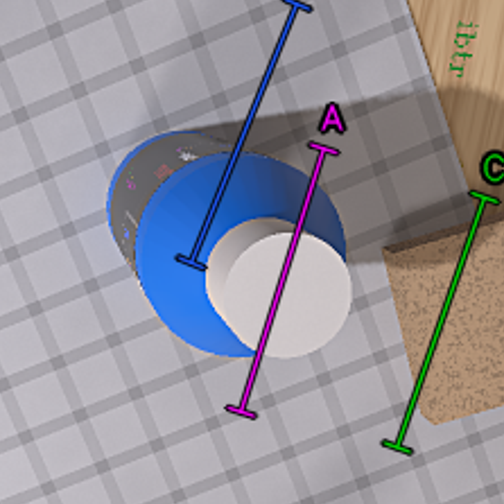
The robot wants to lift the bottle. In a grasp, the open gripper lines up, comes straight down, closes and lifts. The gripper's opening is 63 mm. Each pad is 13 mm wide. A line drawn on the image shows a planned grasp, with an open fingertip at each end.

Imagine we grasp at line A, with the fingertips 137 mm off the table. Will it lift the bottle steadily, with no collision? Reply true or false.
true
